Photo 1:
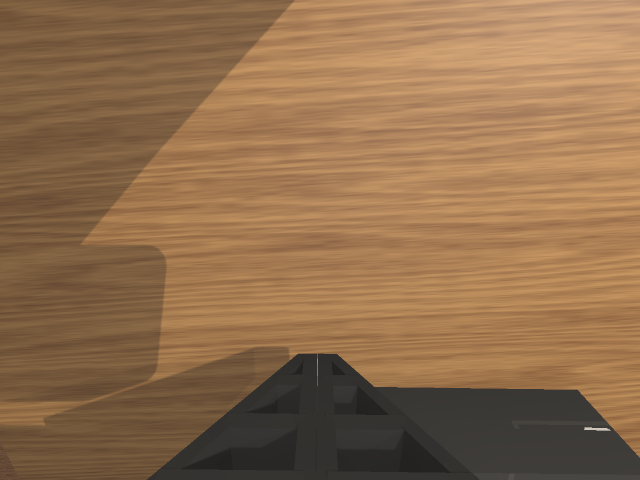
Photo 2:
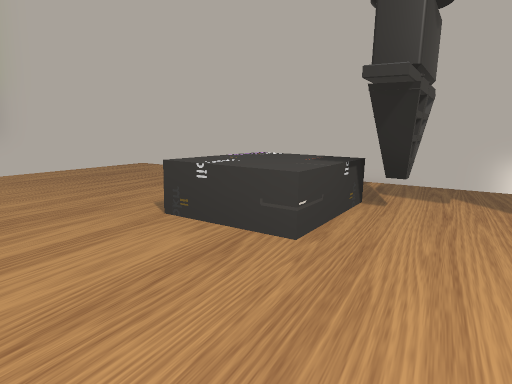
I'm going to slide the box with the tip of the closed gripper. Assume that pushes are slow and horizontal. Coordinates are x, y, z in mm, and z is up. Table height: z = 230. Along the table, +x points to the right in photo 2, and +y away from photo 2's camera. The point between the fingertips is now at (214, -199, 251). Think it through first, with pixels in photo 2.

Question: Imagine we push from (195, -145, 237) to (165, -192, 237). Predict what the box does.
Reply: Center of mass: (273, 183)
Path: (344, 185) to (316, 195)
Looking along the push, its line passes 21 mm left of the center of mass.
Pushing on the left turns it clockwise.
Answer: It slides, and turns clockwise by about 15° (seen from above).
